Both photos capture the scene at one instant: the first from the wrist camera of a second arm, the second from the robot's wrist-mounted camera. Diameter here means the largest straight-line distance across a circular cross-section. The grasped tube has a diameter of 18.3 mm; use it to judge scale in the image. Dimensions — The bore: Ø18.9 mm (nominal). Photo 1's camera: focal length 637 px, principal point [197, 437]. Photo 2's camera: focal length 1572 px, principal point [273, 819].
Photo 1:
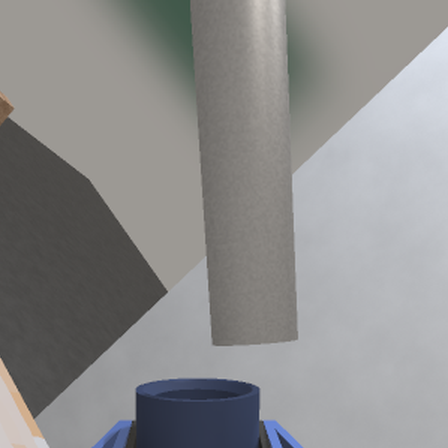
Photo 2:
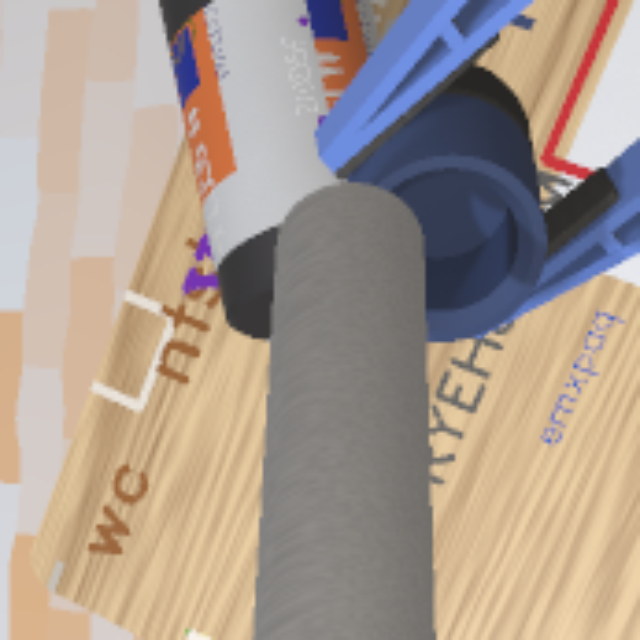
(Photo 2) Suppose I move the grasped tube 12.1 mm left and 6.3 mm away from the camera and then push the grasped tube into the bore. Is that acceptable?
No. That move goes the wrong way. Swing the grasped tube's rear end 6° towards the camera, pivoting on its tip. Move the grasped tube 12.1 mm right and 6.3 mm away from the camera. Then slide it straight in.
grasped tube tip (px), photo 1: [254, 342]
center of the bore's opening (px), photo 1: [197, 388]
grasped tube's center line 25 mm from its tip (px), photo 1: [248, 219]
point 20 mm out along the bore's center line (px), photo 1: [197, 290]
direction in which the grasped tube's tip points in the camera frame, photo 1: [0.07, 0.98, 0.20]
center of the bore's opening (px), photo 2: [446, 253]
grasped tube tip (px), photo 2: [350, 250]
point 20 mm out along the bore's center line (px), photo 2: [452, 338]
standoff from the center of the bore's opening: 9.0 mm
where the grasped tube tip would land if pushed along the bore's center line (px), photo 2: [350, 213]
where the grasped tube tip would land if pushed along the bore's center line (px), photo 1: [253, 383]
